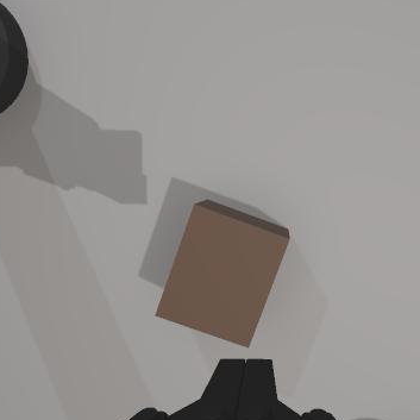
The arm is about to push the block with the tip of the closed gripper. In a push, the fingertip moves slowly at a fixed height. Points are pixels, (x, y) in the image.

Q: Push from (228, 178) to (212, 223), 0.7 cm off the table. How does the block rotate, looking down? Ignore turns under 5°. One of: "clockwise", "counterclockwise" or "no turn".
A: counterclockwise
